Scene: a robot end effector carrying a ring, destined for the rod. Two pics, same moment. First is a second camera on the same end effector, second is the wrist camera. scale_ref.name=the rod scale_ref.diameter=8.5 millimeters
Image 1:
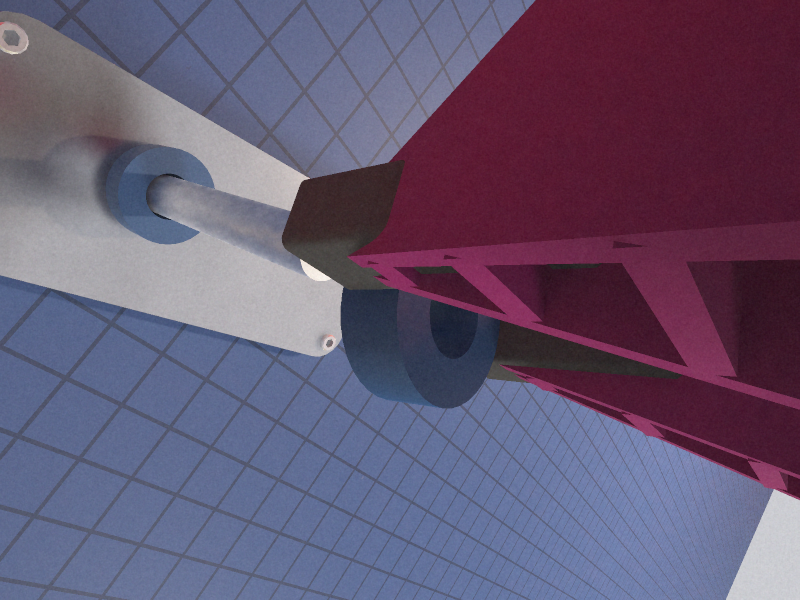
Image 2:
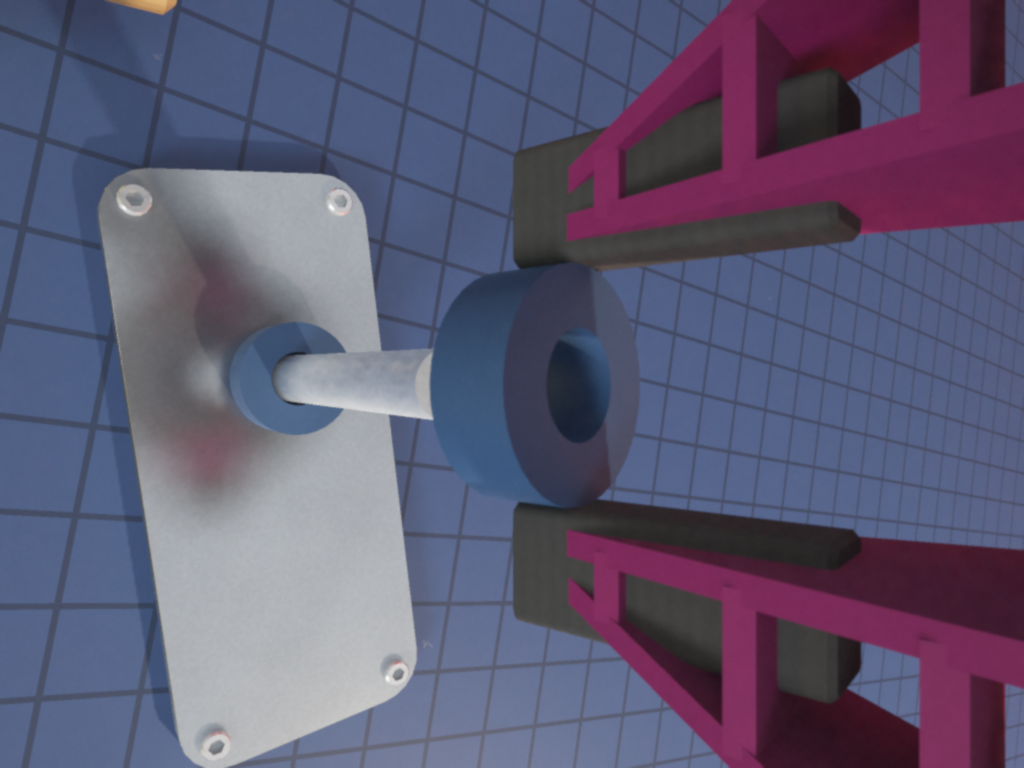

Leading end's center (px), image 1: [399, 313]
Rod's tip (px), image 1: [325, 252]
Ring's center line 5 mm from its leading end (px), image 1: [433, 314]
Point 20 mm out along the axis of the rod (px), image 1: [426, 288]
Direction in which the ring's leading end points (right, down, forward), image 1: [-0.78, 0.00, 0.63]
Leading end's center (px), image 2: [508, 385]
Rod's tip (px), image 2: [448, 384]
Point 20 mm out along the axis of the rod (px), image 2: [554, 389]
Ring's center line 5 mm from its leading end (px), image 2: [552, 385]
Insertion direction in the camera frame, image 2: [-0.57, -0.02, 0.82]
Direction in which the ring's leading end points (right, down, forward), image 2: [-0.78, 0.00, 0.63]
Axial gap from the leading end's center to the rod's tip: 18.4 mm
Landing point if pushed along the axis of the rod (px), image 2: [416, 381]
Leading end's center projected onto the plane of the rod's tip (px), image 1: [310, 276]
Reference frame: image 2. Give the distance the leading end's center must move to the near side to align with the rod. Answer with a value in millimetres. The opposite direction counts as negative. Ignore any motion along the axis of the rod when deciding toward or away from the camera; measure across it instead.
-4.1
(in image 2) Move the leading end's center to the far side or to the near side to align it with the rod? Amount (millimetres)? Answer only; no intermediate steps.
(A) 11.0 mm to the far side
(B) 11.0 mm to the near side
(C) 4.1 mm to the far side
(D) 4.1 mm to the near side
C
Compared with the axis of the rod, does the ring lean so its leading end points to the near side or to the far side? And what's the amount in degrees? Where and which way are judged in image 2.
17° to the near side
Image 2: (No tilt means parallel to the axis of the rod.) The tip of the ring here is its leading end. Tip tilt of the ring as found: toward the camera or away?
As found, the tip is tilted 17° toward the camera.
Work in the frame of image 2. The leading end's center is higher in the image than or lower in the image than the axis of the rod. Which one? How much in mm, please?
0.2 mm higher
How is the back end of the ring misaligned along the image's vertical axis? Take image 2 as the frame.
Tilted up
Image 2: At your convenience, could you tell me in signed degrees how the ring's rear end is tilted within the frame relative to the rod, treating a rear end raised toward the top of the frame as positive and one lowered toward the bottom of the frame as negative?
+2°
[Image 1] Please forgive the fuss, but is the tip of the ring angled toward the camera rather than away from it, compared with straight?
Yes
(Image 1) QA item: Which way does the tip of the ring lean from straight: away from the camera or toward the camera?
The tip leans 2° toward the camera.
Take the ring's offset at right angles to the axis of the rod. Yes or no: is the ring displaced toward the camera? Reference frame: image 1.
Yes
